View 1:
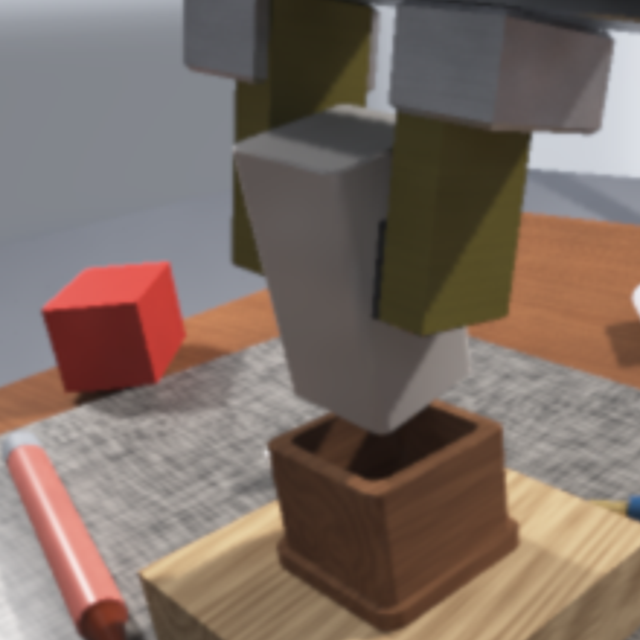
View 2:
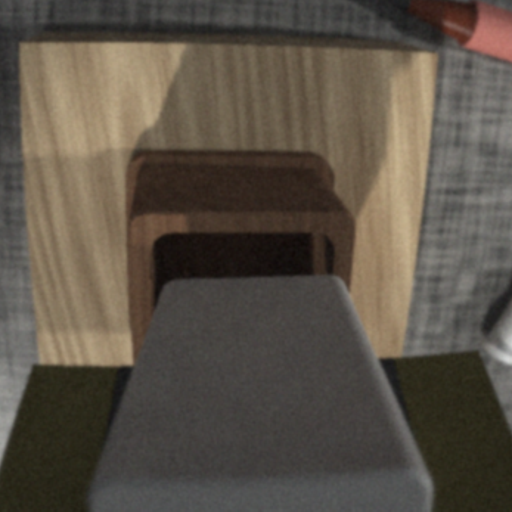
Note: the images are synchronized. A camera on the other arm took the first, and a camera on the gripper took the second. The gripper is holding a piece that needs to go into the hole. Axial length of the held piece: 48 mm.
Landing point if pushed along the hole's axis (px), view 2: (248, 327)

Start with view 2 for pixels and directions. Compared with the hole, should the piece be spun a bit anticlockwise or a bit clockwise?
clockwise

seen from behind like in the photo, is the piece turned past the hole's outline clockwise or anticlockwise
anticlockwise
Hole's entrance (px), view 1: (385, 433)
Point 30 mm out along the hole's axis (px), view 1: (365, 285)

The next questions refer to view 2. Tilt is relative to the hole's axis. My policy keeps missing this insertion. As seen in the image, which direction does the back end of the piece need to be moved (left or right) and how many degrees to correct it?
Right, 4 degrees

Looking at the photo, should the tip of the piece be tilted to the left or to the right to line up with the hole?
To the left.
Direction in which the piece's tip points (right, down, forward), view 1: [0.06, 0.83, 0.56]
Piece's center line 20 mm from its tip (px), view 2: (258, 431)
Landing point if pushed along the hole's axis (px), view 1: (389, 427)

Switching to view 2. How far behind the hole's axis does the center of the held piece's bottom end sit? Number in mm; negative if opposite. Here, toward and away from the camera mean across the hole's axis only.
2.3

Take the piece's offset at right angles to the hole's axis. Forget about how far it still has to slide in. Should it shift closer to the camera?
Yes
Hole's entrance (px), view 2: (241, 315)
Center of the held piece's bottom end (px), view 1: (383, 382)
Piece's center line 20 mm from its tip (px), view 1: (367, 290)
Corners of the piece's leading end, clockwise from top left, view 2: (164, 281), (342, 276), (340, 429), (176, 434)

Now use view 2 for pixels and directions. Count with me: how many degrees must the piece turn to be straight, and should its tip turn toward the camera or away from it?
9 degrees, toward the camera.

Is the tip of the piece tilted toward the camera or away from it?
away
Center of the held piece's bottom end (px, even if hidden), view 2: (255, 360)
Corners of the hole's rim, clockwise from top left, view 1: (284, 440), (392, 390), (485, 425), (375, 485)

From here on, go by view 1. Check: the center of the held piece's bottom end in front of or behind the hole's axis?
Behind

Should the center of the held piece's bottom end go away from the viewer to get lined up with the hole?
No
